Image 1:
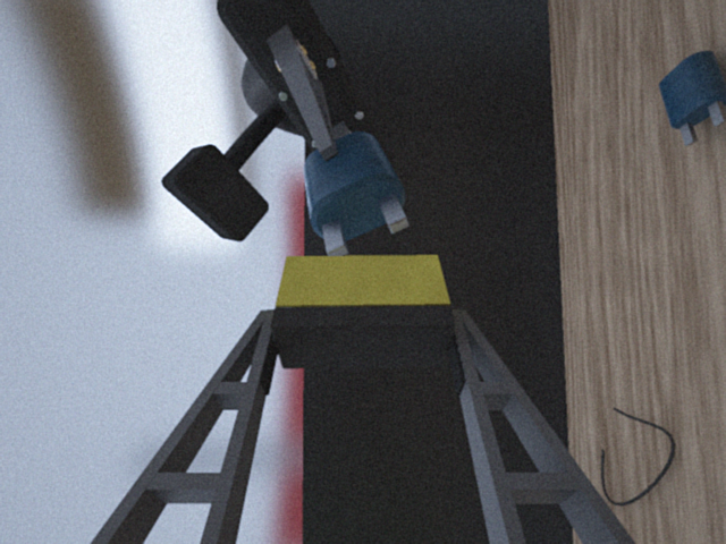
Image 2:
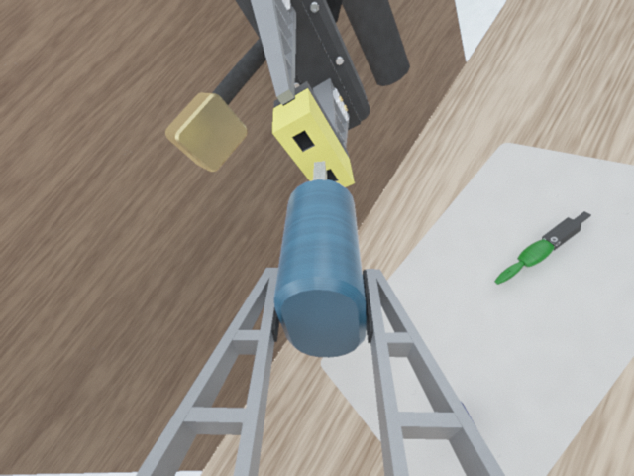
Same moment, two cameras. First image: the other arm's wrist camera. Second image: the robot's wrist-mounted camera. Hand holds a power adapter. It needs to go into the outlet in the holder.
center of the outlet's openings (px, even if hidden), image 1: (362, 277)
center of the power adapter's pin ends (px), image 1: (368, 240)
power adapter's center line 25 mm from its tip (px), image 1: (355, 200)
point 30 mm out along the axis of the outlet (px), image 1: (361, 218)
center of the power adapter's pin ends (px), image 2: (323, 193)
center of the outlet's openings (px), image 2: (317, 160)
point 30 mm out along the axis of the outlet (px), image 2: (322, 212)
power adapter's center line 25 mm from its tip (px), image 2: (323, 236)
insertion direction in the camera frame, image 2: [-0.06, -0.79, 0.61]
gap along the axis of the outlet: 18.2 mm
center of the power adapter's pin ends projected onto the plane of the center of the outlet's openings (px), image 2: (320, 163)
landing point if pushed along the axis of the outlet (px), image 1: (369, 279)
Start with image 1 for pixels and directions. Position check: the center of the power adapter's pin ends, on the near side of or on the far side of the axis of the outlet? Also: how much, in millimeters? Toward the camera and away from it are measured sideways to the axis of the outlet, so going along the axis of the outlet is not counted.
far side, 0.6 mm
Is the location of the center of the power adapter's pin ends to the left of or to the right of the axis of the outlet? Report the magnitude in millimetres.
right, 2.2 mm
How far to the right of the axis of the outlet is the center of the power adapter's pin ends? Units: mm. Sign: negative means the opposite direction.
+2.2
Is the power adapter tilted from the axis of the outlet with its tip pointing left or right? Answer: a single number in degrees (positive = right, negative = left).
+10
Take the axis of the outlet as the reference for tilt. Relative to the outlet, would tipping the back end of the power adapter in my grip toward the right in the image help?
Yes
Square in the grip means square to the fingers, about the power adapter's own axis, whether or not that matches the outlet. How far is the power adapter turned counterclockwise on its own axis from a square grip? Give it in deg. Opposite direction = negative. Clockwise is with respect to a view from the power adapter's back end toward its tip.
+7
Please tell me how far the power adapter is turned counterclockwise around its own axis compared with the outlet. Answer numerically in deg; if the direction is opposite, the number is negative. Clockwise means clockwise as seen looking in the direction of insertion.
-22
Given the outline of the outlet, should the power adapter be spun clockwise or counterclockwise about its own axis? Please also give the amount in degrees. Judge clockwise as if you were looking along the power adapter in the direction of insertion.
counterclockwise, 22°
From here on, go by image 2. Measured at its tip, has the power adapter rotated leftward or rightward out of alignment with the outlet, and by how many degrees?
Rightward, 4°
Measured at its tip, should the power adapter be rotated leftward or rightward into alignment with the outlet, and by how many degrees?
Leftward, 4°
